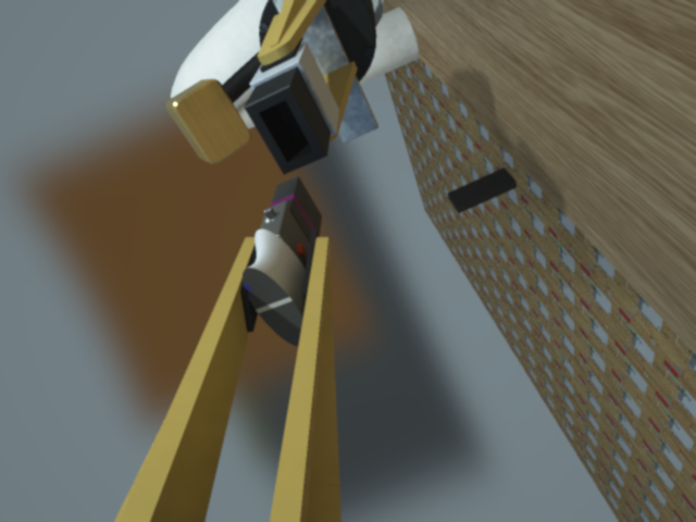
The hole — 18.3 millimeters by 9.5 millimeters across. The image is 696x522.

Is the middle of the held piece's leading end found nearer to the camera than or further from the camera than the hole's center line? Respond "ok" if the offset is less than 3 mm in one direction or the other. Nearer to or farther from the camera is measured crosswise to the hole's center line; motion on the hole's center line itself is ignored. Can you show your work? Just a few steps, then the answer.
Tip at (300, 199), hole at (286, 132)
Gap along the axis ≈ 0.2 mm
Pushed straight in, it lands at (300, 199)
Its miss has a component of 60.6 px further from the camera
Scale that way ≈ 2.78 px/mm
Offset = 60.6 / 2.78 = 21.8 mm
Final answer: further

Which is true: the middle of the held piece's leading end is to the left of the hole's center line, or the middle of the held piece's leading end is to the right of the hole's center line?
right

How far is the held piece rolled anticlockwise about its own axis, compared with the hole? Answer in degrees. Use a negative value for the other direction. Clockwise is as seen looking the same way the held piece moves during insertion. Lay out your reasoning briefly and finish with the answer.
Across its tip, its midline runs from (290, 204) to (310, 195)
Matched to the hole, that would run from (290, 203) to (310, 195)
So it's rolled about 1° anticlockwise
Final answer: +1

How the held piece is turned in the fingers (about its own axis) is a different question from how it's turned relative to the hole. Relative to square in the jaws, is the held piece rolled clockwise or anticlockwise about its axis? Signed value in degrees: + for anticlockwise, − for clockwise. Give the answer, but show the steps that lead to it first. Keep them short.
Across its tip, its midline runs from (290, 204) to (310, 195)
Square in the fingers, that would run from (288, 199) to (311, 199)
So it's rolled about 25° anticlockwise
Final answer: +25

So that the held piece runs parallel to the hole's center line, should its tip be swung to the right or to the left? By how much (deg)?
0°

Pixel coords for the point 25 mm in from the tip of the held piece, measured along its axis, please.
(291, 239)

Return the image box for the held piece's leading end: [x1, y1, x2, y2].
[278, 175, 321, 222]

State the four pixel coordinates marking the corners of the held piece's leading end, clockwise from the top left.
(278, 184), (298, 175), (321, 214), (301, 222)

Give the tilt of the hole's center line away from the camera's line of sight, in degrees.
23

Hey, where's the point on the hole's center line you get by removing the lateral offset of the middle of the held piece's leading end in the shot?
(286, 132)

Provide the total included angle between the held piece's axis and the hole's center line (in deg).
0
